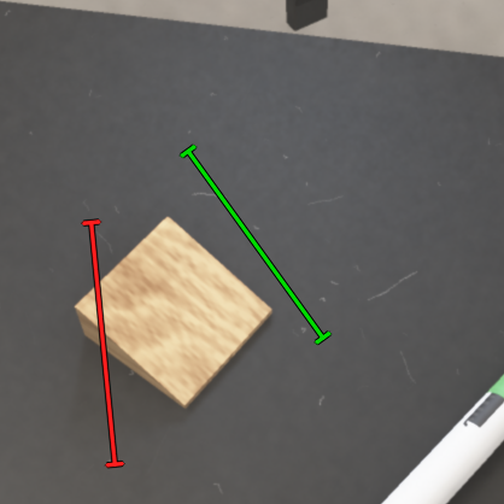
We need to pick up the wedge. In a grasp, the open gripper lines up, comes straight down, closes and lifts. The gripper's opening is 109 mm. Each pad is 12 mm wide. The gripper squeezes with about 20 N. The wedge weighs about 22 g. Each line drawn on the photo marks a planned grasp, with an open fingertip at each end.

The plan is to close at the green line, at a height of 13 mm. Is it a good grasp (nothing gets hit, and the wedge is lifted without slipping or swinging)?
No.
